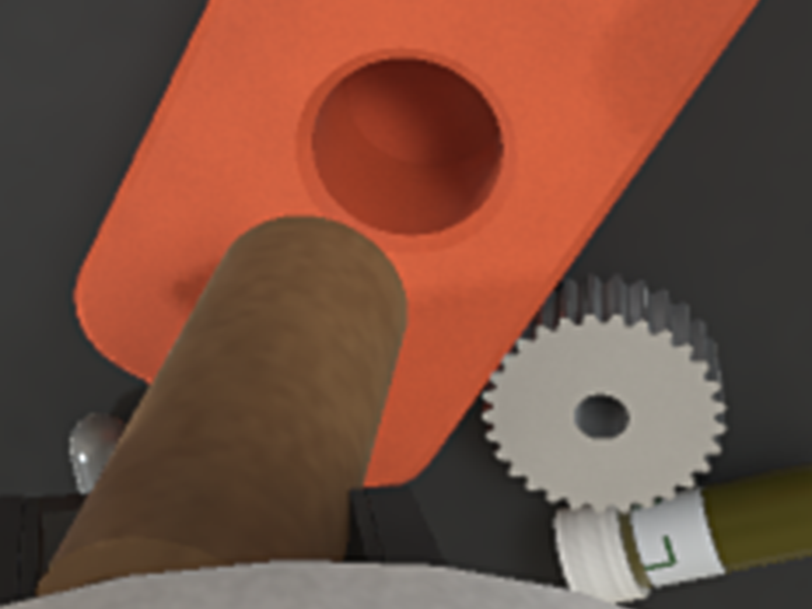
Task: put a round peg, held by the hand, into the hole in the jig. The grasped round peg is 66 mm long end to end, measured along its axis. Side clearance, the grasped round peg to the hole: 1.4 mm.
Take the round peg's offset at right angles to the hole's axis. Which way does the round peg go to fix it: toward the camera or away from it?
Toward the camera, 8.8 mm.
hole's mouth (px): [404, 154]
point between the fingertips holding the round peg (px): [195, 529]
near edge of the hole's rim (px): [437, 68]
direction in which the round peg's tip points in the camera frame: [0.25, -0.44, 0.87]
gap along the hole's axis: 30.8 mm
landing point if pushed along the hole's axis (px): [353, 196]
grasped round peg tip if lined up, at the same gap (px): [369, 251]
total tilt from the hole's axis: 0 degrees
